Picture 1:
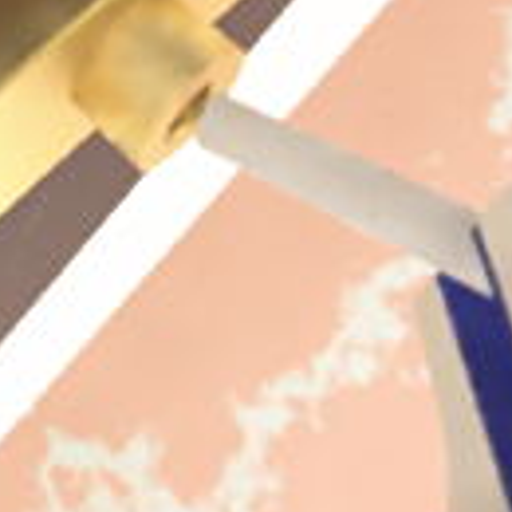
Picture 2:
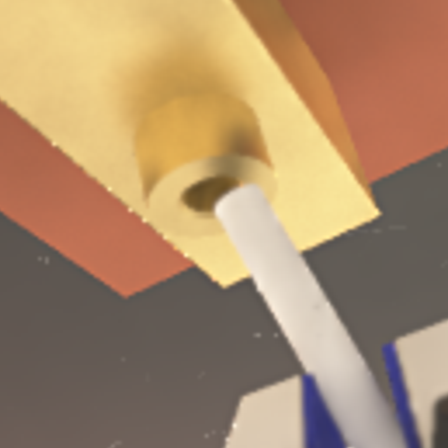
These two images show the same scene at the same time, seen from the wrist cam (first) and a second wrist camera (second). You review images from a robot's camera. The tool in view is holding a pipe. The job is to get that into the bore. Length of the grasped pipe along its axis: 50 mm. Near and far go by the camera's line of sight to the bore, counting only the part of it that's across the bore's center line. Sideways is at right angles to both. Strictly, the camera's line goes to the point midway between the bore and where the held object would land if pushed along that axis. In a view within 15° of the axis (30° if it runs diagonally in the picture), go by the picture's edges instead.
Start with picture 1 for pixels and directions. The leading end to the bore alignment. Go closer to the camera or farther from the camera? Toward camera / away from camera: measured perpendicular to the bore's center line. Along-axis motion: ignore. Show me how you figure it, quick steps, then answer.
Picture 1: leading end at [209, 119], bore at [193, 111]
Picture 2: leading end at [237, 200], bore at [213, 198]
Let g be the gap along the axis, d the offset away from picture 1's camera, and s the offset downward in picture 1
s ≈ -0.6 mm
In picture 1 it looks 1.7 mm out along the axis: 0.97 g + 0.23 d = 1.7
In picture 2 it looks 3.0 mm across the axis (right is positive): -0.76 d - 0.65 s = 3.0
Solving: g = 2.6 mm, d = -3.4 mm
=> farther
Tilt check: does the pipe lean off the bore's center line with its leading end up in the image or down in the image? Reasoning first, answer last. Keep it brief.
Leading end at [209, 119]
20 mm back along its center line: [404, 213]
If it were straight, that would be at [373, 267]
The difference has a component of 60.4 px up in the image
At about 10.55 px/mm, that's 60.4 / 10.55 = 5.7 mm
Its back end leans asin(5.7 / 20) = 17° that way, so its leading end points down in the image
=> down
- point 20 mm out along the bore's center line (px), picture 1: [349, 253]
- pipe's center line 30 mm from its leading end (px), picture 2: [358, 406]
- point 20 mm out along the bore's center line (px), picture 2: [249, 332]
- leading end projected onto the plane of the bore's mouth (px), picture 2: [233, 184]
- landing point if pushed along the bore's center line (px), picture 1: [190, 102]
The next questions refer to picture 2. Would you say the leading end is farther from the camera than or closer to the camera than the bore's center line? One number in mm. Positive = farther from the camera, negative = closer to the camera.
-1.7
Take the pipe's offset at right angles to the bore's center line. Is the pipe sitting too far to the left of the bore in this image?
No
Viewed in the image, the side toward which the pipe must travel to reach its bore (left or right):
Left
